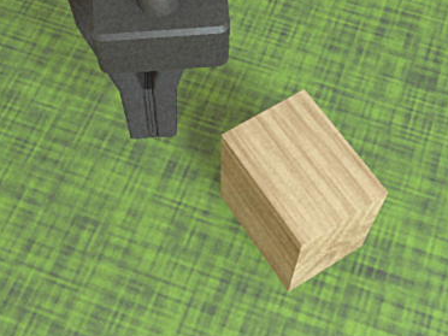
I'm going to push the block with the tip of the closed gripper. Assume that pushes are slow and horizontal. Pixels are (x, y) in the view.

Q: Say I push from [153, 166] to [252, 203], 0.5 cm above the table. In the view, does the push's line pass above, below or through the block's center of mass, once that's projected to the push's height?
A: Through it

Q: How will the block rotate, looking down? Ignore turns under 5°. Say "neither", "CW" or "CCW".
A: neither
